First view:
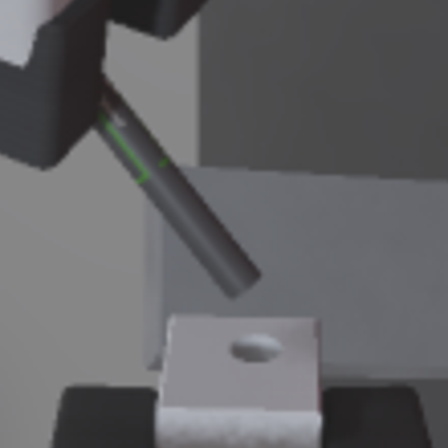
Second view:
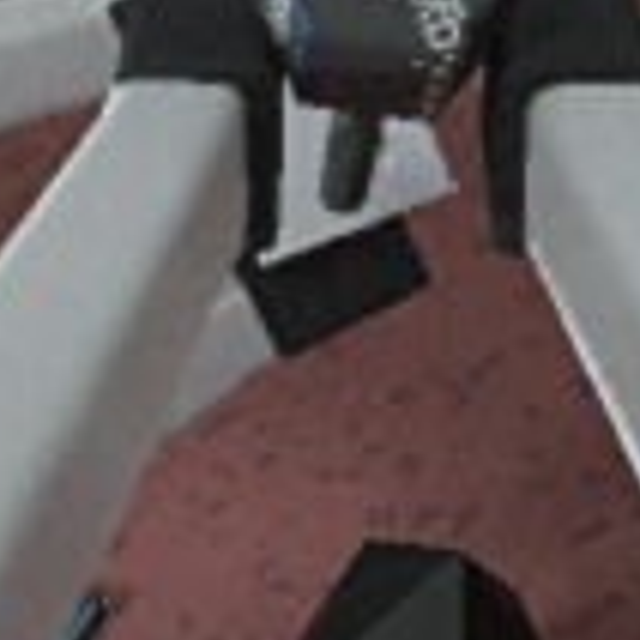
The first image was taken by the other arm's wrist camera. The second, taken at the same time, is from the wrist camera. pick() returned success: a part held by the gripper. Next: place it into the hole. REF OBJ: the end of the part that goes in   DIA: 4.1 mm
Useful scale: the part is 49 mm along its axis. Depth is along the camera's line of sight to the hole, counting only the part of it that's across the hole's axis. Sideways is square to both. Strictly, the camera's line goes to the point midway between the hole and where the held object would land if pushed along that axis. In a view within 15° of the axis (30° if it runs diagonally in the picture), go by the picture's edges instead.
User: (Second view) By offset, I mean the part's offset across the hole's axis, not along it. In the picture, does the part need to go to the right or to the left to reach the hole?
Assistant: It needs to go to the right.
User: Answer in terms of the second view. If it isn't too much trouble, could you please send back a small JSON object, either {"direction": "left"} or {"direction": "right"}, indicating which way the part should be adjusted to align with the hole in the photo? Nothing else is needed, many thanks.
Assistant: {"direction": "right"}
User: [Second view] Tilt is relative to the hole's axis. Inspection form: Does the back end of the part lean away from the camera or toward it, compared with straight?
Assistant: The back end leans 39° toward the camera.
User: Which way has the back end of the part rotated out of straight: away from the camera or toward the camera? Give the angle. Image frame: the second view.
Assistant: Toward the camera, 39°
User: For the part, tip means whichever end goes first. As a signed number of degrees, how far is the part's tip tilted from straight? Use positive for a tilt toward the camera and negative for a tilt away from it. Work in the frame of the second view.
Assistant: -39°
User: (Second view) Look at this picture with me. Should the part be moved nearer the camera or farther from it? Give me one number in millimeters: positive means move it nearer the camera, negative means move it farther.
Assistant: -1.1 mm
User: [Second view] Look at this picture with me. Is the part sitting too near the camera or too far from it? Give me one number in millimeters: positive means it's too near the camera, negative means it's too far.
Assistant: +1.1 mm
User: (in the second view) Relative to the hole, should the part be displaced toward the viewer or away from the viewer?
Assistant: Away from the viewer
